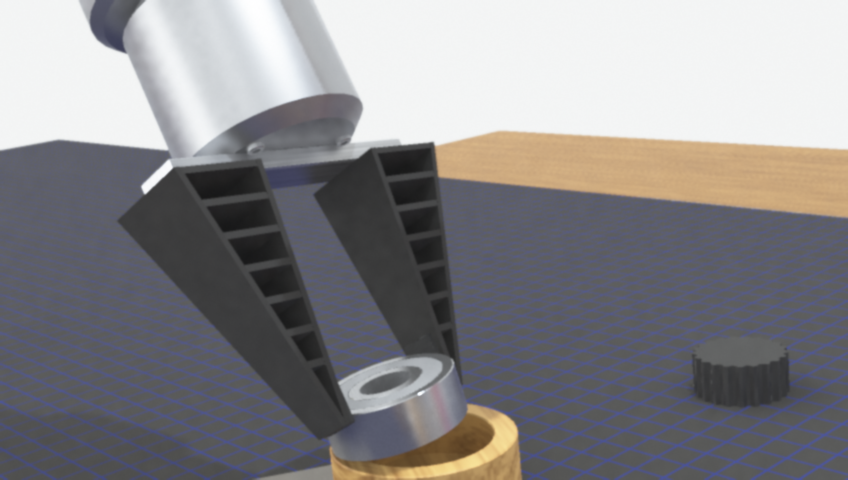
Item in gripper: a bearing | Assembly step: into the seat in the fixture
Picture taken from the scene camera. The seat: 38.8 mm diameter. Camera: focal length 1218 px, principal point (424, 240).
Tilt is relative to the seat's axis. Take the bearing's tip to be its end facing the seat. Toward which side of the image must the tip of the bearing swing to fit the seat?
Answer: Left
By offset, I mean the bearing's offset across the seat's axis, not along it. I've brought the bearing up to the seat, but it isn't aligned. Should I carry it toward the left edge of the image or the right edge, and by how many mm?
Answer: The right edge, 6.0 mm
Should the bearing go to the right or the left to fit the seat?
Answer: It should go to the right.
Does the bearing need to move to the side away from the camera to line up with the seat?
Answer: Yes
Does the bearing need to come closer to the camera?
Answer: No.
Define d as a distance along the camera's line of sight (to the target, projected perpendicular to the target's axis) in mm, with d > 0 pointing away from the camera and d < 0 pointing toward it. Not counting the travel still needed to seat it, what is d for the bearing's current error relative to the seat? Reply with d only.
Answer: -1.6
